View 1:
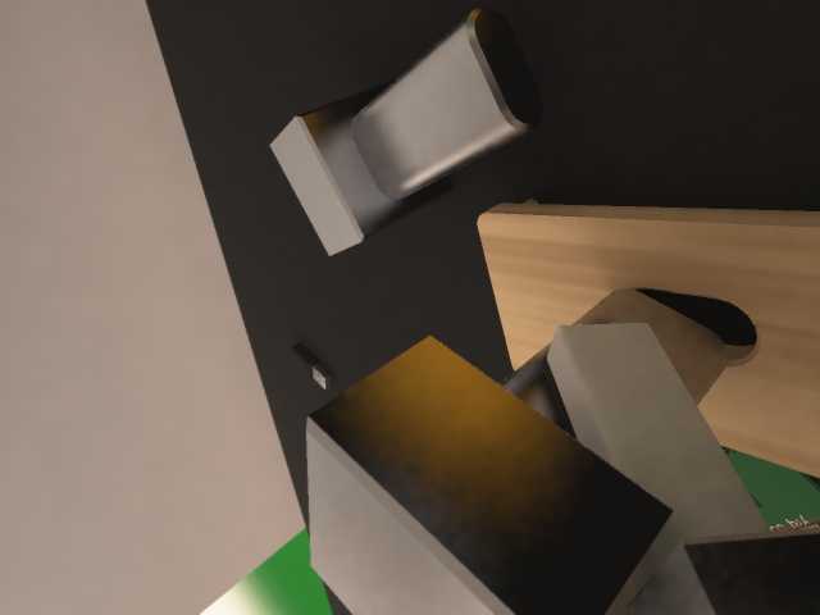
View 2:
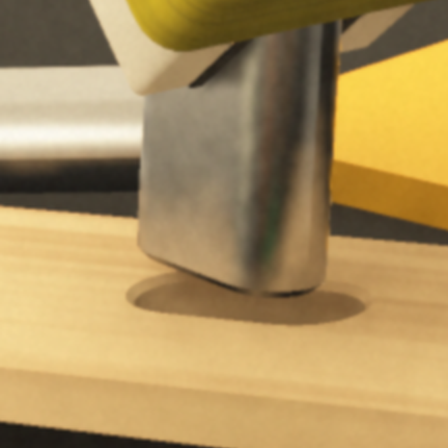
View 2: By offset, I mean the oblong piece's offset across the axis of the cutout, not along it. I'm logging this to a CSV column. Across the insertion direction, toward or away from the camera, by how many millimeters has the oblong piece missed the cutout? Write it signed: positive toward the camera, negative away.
-0.9
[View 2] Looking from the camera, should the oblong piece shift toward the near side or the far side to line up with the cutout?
Near side
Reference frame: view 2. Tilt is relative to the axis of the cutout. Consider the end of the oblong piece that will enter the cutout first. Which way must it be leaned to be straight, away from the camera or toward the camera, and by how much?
Away from the camera, 2°
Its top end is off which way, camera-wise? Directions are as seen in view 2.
Away from the camera.
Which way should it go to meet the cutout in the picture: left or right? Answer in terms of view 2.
Right
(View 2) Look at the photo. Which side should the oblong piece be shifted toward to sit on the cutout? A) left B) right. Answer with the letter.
B
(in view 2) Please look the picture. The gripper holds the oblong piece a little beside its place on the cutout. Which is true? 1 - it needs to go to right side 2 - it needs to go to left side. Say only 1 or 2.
1
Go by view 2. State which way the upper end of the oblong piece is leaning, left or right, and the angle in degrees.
Right, 6 degrees
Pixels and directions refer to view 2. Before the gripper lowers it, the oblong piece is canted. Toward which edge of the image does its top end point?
Right
